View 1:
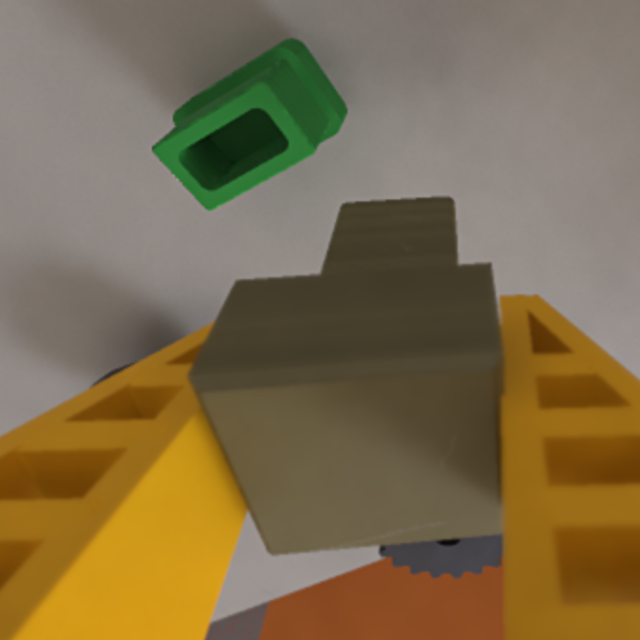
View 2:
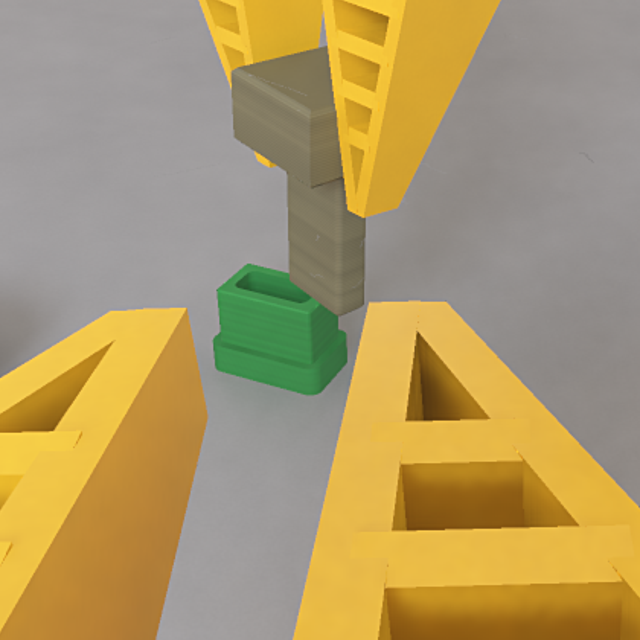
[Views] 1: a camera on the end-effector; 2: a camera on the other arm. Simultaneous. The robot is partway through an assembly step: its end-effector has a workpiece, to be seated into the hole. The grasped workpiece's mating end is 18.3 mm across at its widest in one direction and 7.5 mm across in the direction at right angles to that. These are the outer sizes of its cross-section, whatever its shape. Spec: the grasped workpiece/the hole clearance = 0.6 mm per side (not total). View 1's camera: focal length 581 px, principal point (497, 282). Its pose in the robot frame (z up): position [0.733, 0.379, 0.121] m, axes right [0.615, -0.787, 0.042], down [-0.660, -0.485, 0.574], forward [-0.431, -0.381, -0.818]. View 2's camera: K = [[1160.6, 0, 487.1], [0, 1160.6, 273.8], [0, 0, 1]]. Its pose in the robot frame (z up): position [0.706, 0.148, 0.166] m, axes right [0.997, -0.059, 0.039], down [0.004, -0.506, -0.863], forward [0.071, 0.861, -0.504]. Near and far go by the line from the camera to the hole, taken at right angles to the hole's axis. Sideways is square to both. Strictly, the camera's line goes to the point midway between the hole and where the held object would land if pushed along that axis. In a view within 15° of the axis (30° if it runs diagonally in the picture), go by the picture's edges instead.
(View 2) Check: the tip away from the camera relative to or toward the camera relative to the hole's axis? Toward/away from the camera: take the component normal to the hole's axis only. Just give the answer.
Toward
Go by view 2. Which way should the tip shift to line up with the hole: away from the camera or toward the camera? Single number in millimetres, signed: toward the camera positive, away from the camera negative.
-28.6
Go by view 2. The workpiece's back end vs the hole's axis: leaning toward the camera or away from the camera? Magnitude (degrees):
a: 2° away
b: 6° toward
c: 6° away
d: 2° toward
d
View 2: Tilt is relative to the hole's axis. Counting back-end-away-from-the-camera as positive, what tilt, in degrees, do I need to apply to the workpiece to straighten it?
2 degrees
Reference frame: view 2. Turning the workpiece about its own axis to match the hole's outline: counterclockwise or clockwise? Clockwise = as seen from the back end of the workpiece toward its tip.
Counterclockwise
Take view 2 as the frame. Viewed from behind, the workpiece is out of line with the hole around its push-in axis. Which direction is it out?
Clockwise
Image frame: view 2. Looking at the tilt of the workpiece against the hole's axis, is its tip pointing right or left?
Left
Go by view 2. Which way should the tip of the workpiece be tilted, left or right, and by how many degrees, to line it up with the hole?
Right, 2 degrees
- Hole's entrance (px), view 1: (233, 151)
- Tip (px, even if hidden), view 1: (399, 216)
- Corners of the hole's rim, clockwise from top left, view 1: (173, 155), (260, 103), (293, 146), (208, 194)
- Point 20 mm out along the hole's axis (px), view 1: (188, 203)
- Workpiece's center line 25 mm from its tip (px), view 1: (389, 309)
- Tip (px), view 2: (326, 295)
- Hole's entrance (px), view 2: (277, 286)
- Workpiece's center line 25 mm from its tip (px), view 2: (325, 191)
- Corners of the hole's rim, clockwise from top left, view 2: (232, 286), (251, 269), (322, 287), (304, 304)
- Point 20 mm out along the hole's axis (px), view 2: (272, 212)
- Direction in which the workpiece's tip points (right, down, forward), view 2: [-0.07, 0.85, 0.53]
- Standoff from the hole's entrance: 14.3 mm
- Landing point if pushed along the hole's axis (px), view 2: (328, 351)
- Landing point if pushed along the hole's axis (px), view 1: (407, 179)
